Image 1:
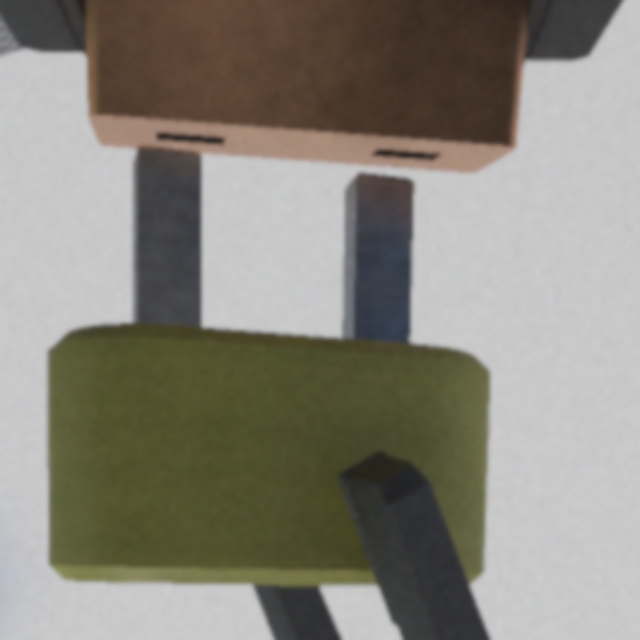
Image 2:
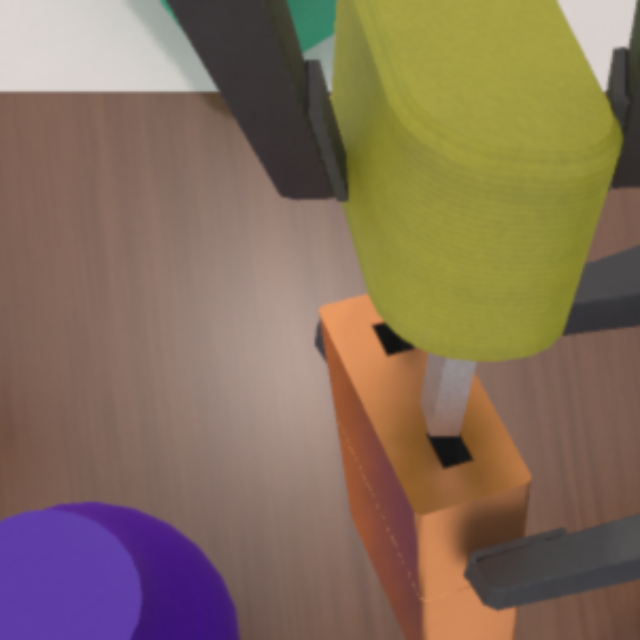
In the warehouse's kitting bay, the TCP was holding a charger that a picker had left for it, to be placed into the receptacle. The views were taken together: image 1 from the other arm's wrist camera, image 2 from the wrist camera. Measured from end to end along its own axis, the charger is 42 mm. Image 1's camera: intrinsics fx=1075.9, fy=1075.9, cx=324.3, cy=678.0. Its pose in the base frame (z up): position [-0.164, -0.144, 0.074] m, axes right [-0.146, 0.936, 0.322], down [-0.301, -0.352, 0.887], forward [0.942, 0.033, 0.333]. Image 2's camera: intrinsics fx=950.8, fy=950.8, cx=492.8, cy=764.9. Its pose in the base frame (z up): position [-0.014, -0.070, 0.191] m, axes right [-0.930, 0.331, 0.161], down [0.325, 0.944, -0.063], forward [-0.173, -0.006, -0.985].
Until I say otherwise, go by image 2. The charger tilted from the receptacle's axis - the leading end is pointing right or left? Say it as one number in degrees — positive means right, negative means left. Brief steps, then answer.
Leading end at (421, 364)
30 mm back along its center line: (459, 142)
If it were straight, that would be at (411, 148)
The difference has a component of 48.0 px right
At about 8.99 px/mm, that's 48.0 / 8.99 = 5.3 mm
Its rear end leans asin(5.3 / 30) = 10° that way, so its leading end points left
=> -10
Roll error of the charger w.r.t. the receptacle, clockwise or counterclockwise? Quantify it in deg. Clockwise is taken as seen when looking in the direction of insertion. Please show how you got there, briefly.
Across its leading end, its midline runs from (407, 364) to (434, 364)
Matched to the receptacle, that would run from (407, 365) to (434, 362)
So it's rolled about 9° clockwise
=> clockwise, 9°
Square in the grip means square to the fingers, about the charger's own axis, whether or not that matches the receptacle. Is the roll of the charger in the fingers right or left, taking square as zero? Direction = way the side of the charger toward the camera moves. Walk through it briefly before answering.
Across its leading end, its midline runs from (407, 364) to (434, 364)
Square in the fingers, that would run from (406, 361) to (435, 366)
So it's rolled about 14° right
=> right
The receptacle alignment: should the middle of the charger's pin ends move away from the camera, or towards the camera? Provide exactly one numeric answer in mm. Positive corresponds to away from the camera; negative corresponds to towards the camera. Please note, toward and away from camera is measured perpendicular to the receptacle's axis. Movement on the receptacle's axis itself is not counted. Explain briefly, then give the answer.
Image 2: leading end at (421, 364), receptacle at (420, 390)
Image 1: leading end at (276, 167), receptacle at (299, 146)
Let g be the gap along the axis, d the offset away from image 2's camera, and s the offset to the right in image 2
s ≈ 0.2 mm
In image 2 it looks 3.4 mm out along the axis: 0.72 g + 0.7 d = 3.4
In image 1 it looks 1.9 mm out along the axis: 0.99 g - 0.07 d - 0.15 s = 1.9
Solving: g = 2.1 mm, d = 2.7 mm
=> -2.7
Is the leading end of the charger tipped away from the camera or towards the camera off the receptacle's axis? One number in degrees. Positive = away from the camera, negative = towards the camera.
-3
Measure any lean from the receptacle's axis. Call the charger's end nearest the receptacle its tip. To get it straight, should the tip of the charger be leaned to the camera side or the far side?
Lean it 3° to the far side.
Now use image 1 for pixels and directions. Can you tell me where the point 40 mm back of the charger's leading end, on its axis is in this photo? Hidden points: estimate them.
(271, 565)
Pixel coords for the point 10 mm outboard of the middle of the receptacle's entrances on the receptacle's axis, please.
(295, 252)
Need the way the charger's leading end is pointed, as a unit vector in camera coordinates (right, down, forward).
[0.02, -0.99, -0.11]
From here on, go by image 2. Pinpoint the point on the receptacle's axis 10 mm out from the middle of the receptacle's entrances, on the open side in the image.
(417, 331)
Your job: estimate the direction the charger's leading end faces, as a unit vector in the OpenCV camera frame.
[-0.21, 0.46, 0.86]
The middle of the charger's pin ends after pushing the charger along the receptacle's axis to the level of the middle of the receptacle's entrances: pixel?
(421, 376)
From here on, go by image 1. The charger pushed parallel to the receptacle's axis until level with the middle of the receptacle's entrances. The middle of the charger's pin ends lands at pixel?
(277, 143)
